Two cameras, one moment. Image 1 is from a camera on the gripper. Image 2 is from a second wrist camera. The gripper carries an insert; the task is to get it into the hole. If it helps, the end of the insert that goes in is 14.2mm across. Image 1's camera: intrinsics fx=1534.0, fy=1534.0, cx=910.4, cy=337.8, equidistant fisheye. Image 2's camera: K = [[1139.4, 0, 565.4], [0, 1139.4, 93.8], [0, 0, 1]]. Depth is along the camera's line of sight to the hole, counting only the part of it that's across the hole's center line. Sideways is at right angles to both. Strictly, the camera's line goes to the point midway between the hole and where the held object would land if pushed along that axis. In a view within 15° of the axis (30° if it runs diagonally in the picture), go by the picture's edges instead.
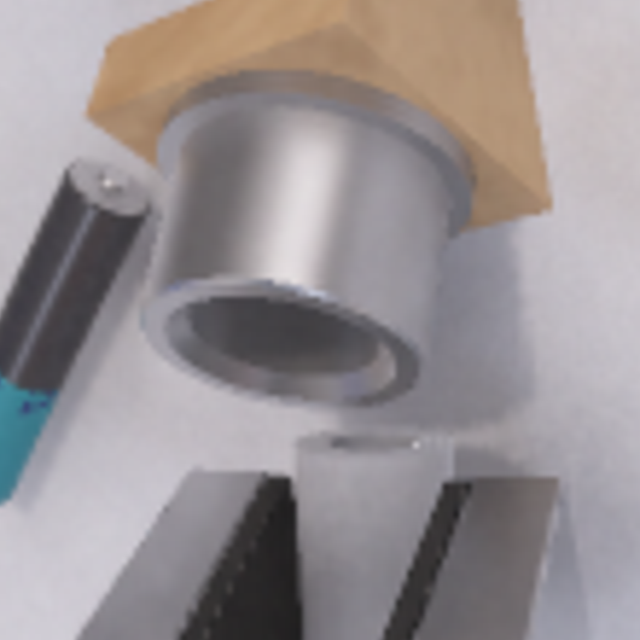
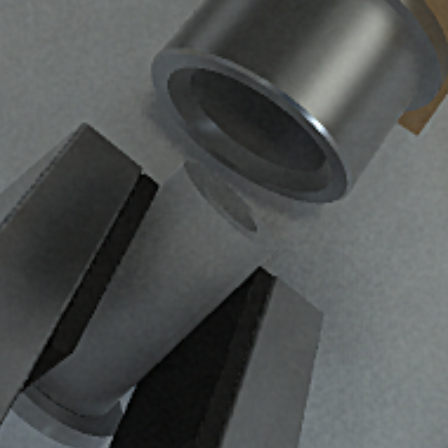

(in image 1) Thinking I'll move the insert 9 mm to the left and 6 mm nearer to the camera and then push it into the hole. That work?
No. Swing the insert's back end 11 degrees to the left and 31 degrees nearer to the camera, pivoting on its tip. Then make that move, and slide it straight in.
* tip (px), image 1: [373, 441]
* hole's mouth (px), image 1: [279, 352]
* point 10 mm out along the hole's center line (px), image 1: [259, 464]
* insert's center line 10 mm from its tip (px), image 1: [377, 553]
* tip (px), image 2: [231, 205]
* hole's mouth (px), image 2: [249, 132]
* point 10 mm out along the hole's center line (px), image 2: [193, 206]
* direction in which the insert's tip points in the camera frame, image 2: [0.72, -0.69, 0.07]
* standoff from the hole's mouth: 4 mm
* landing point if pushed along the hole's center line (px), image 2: [251, 178]
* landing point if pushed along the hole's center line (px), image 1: [379, 399]
